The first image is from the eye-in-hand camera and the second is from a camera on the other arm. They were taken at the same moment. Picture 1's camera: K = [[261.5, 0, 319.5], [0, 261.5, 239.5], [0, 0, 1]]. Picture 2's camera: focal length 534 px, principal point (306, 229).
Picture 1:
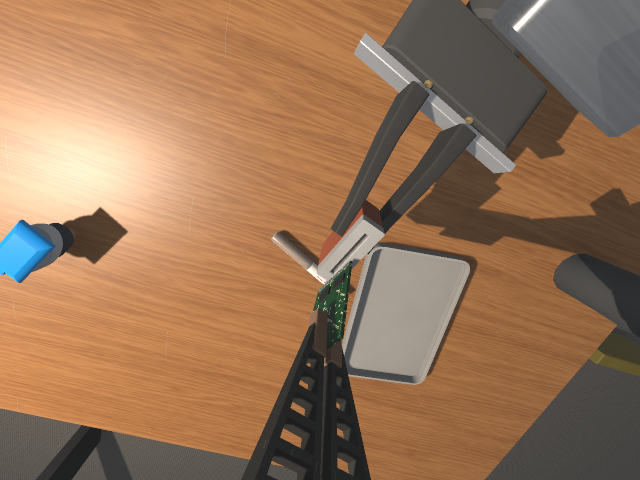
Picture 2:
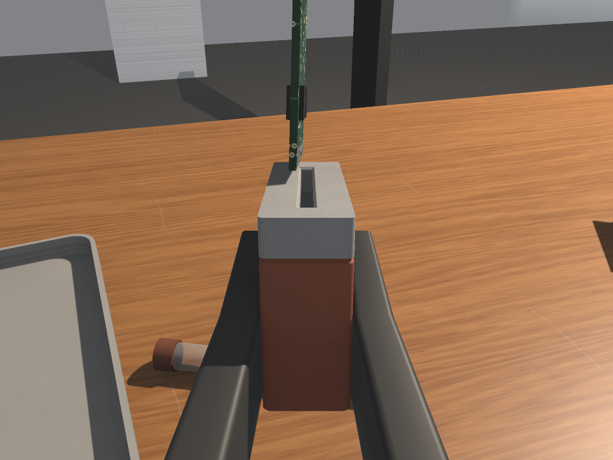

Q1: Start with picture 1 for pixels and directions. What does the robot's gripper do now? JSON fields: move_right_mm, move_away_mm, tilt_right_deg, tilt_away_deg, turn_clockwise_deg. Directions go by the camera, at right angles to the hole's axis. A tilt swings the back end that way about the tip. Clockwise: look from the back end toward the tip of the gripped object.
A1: {"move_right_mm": 7.8, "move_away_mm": -16.1, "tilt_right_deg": 4, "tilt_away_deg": -2, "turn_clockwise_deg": -2}
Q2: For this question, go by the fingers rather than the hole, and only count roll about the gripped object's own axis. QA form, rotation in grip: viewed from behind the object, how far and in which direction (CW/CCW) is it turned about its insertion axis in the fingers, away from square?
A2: 6° CCW
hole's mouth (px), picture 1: (348, 255)
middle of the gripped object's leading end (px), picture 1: (334, 276)
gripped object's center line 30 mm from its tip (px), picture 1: (327, 311)
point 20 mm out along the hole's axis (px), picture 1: (348, 274)
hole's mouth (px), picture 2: (306, 183)
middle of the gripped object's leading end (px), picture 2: (296, 161)
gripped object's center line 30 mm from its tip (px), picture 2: (300, 25)
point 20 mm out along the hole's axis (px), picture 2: (306, 82)
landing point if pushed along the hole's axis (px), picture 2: (296, 166)
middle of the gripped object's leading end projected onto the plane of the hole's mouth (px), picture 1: (334, 275)
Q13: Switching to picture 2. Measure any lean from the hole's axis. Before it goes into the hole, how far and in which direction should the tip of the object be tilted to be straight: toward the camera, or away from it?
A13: 4° away from the camera
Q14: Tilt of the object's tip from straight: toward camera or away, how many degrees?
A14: Toward, 4°
